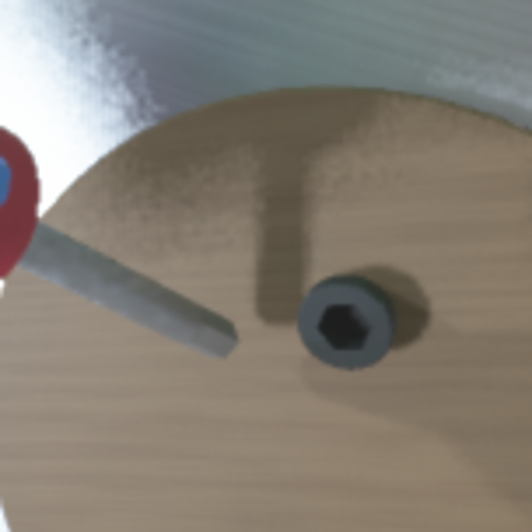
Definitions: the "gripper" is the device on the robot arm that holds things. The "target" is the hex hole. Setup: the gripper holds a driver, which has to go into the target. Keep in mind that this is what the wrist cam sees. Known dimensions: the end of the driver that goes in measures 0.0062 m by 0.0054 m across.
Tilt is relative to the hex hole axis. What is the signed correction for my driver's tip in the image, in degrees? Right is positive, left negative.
-23°
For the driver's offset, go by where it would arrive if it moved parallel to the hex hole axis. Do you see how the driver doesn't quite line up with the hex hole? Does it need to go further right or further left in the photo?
It needs to go further right.
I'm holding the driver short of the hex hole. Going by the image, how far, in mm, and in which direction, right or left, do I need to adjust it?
15 mm, right
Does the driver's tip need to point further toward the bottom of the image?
No
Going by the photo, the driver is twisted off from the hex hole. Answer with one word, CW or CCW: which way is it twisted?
CW
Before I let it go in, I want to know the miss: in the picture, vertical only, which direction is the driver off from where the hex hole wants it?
Down
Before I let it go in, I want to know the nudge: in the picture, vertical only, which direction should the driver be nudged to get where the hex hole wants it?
Up
